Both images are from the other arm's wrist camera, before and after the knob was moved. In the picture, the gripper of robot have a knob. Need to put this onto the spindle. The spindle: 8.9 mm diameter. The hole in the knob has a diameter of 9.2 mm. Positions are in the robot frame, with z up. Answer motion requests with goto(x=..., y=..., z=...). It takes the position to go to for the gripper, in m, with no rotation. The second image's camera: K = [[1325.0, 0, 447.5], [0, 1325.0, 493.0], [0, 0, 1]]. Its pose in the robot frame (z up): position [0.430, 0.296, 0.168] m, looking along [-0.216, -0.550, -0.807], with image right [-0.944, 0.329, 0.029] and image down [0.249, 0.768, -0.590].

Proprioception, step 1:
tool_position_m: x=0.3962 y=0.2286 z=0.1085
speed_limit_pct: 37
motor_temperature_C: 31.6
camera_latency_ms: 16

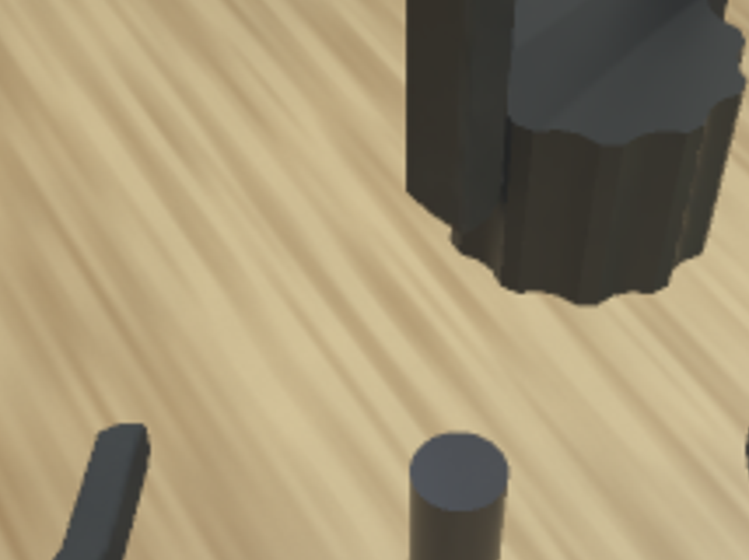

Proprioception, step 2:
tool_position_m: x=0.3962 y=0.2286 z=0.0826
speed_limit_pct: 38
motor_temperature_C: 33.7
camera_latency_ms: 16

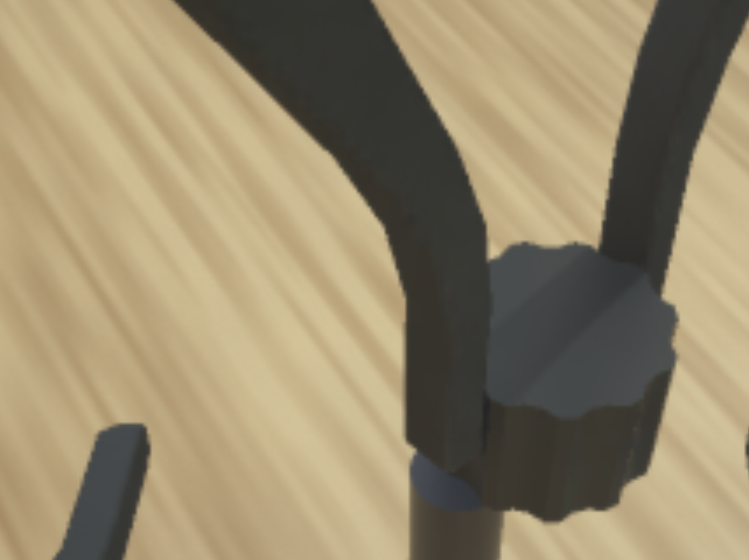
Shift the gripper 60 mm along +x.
goto(x=0.4562, y=0.2286, z=0.0826)
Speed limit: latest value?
38%
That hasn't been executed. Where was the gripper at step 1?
x=0.3962 y=0.2286 z=0.1085
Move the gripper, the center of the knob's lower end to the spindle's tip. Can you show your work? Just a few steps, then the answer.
Now at x=0.3962 y=0.2286 z=0.0826
Move by x=0.0080 y=0.0002 z=-0.0021
x: 0.3962 + 0.0080 = 0.4042
y: 0.2286 + 0.0002 = 0.2288
z: 0.0826 - 0.0021 = 0.0805
Answer: goto(x=0.4042, y=0.2288, z=0.0805)
